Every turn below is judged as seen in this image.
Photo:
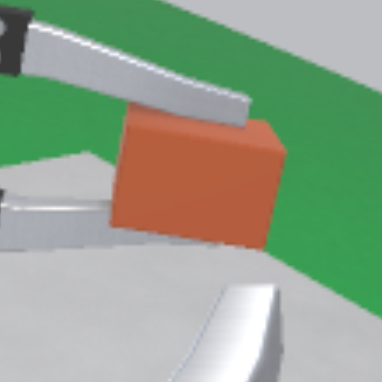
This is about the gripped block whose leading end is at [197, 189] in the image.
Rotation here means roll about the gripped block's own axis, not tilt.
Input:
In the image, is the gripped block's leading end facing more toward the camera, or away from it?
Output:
toward
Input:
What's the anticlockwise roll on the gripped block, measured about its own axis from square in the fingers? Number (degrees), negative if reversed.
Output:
0.0
